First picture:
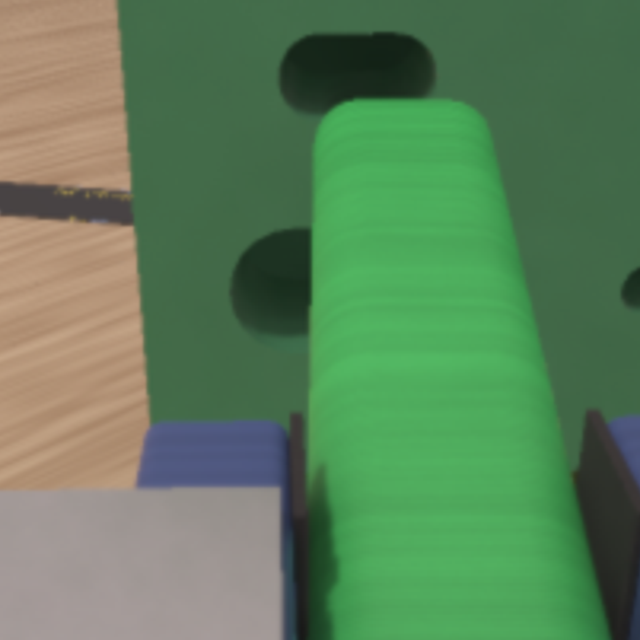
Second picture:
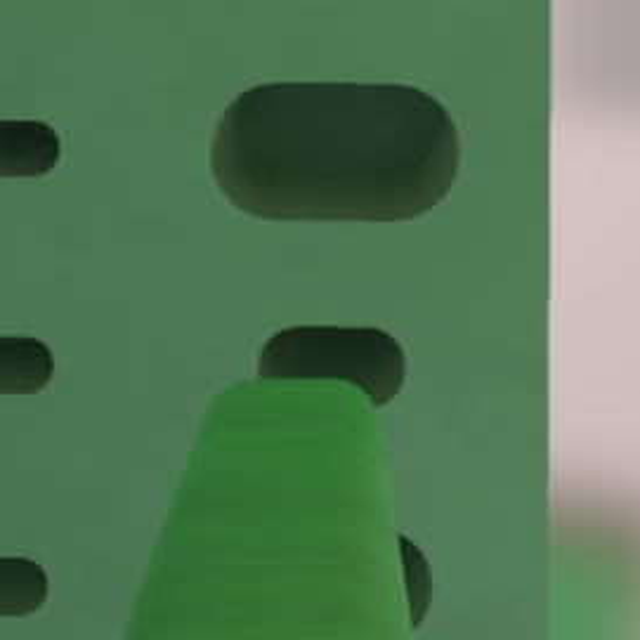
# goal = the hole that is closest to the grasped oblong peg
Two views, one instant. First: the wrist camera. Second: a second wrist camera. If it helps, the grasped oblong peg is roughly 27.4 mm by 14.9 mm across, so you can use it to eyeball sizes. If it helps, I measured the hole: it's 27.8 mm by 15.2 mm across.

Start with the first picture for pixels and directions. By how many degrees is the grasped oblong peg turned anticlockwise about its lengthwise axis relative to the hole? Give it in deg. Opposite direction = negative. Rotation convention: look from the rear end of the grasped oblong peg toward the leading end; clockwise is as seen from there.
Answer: 0.0

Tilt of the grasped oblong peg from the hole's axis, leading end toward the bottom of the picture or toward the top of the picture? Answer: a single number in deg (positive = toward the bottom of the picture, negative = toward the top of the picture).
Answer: -8.6

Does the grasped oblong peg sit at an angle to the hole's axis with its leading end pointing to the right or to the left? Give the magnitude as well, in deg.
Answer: 1.9° right

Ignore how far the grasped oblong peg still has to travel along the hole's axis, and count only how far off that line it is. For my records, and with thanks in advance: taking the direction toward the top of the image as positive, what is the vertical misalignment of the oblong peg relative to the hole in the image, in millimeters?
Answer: -3 mm

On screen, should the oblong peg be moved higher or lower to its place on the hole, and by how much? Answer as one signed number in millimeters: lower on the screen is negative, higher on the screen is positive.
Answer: +3 mm
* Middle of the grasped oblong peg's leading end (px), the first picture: (402, 146)
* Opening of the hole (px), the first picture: (357, 78)
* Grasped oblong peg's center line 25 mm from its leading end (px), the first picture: (411, 225)
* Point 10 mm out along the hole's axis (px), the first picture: (361, 93)
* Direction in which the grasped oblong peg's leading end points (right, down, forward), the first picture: [0.01, -0.65, 0.76]
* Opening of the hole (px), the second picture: (331, 367)
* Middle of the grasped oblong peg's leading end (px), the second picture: (291, 430)
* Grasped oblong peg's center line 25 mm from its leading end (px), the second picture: (283, 501)
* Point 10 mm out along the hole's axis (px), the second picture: (330, 393)
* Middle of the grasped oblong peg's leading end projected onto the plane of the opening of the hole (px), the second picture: (303, 349)
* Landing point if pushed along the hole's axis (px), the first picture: (388, 97)

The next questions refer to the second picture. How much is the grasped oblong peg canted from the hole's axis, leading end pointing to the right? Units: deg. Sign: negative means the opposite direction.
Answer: -1.1
